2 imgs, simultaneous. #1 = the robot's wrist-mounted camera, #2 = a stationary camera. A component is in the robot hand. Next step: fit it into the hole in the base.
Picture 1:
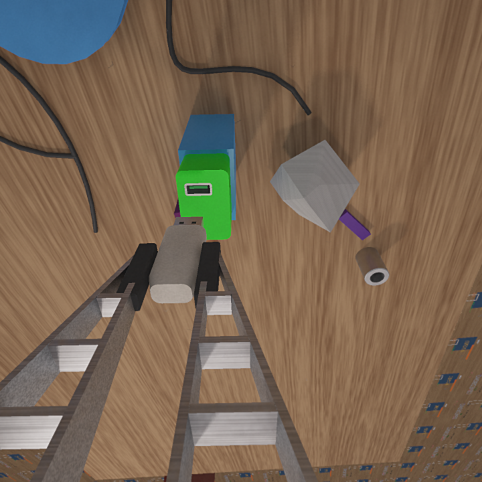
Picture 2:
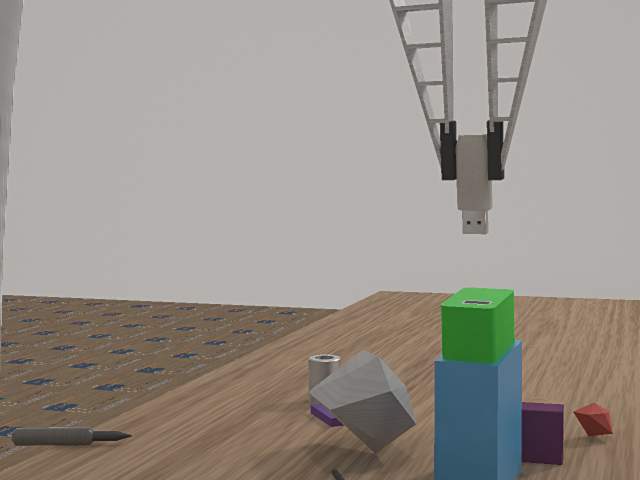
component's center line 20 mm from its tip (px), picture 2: (474, 193)
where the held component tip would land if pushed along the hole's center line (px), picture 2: (477, 302)
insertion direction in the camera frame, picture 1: [-0.01, -0.53, 0.85]
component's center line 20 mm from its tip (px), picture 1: (183, 245)
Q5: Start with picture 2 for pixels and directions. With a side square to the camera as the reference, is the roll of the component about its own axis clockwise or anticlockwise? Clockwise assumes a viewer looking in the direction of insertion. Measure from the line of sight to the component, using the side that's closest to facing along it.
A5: clockwise
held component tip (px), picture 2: (475, 233)
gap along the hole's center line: 35.1 mm
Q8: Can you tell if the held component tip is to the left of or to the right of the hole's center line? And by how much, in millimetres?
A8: 0.2 mm right
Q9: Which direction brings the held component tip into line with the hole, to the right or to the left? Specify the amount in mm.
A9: 0.2 mm left
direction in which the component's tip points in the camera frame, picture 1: [-0.01, -0.53, 0.85]
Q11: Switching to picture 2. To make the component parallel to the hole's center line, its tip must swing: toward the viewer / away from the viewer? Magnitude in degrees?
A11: 0°
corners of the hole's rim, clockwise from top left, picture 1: (186, 185), (209, 184), (210, 193), (187, 194)
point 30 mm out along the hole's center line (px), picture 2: (475, 243)
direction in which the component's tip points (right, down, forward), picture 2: [0.05, 0.98, 0.17]
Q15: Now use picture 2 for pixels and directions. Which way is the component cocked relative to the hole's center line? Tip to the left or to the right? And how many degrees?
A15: 0°
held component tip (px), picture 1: (189, 220)
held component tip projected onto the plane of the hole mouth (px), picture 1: (198, 189)
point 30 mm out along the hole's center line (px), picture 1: (191, 215)
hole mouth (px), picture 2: (476, 302)
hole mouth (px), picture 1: (198, 189)
